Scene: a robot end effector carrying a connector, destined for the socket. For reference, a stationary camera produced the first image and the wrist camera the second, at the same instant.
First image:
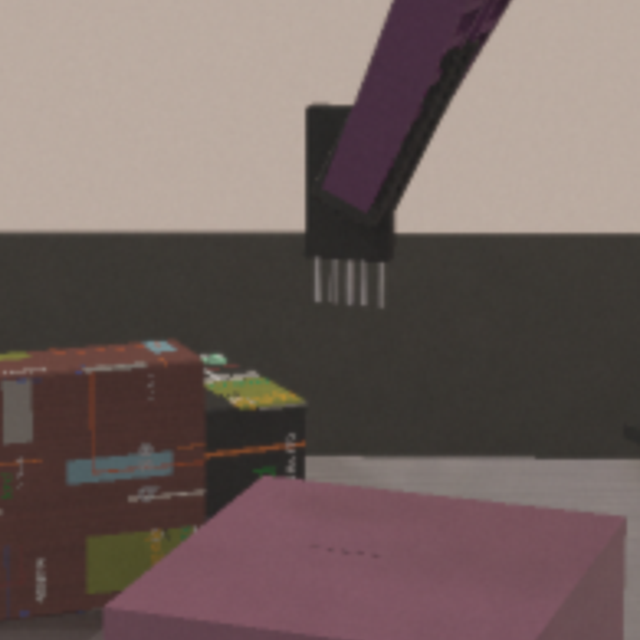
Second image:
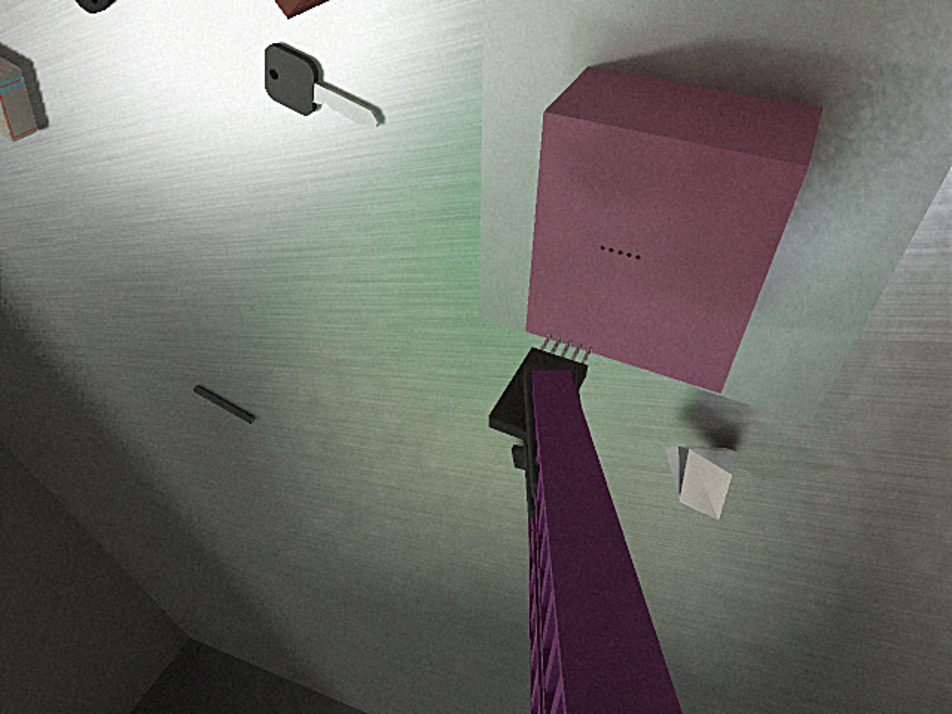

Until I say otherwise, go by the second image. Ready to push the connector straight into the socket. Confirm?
Yes. It's lined up and straight, so guide it straight in.
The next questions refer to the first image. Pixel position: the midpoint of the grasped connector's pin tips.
(349, 303)
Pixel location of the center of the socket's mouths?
(345, 551)
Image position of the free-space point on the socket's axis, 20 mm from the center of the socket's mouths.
(346, 431)
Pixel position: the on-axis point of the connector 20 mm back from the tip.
(349, 179)
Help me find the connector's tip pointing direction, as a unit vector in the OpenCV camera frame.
[0.02, 0.98, 0.19]
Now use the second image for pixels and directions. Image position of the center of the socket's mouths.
(620, 252)
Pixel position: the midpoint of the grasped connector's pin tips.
(570, 341)
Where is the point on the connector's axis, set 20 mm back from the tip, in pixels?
(538, 396)
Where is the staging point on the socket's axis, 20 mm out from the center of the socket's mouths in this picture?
(597, 292)
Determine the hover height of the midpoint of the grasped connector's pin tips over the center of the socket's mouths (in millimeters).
40.9
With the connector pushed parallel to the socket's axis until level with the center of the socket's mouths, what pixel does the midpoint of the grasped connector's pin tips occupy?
(620, 252)
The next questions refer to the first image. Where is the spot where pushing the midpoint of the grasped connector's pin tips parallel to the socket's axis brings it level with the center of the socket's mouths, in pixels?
(346, 551)
